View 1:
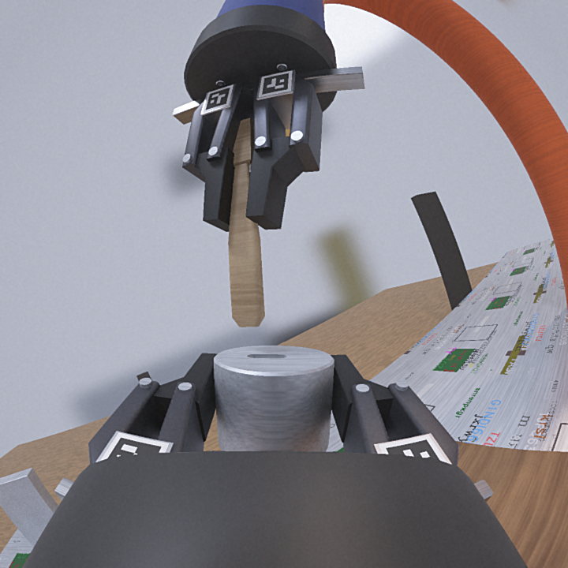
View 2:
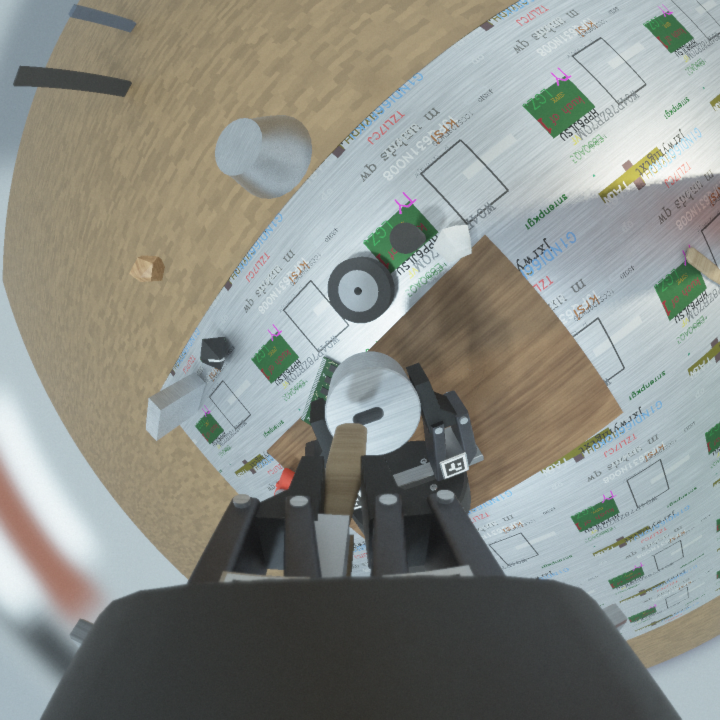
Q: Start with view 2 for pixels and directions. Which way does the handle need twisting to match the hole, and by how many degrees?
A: Counterclockwise, 21°

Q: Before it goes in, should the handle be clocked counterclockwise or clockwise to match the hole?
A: counterclockwise

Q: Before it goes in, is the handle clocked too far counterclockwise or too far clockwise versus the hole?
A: clockwise

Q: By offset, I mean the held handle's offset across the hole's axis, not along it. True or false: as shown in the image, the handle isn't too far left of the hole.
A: False

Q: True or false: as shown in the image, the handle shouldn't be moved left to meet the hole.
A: True

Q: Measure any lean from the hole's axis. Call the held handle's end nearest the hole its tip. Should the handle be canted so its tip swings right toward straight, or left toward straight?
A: Left

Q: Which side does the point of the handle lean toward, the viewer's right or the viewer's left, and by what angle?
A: The viewer's right, 4°

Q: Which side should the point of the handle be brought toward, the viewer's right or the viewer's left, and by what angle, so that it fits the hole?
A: The viewer's left, 4°

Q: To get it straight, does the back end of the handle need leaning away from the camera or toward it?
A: Toward the camera

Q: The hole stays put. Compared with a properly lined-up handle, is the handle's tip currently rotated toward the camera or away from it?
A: The tip is rotated 2° toward the camera.
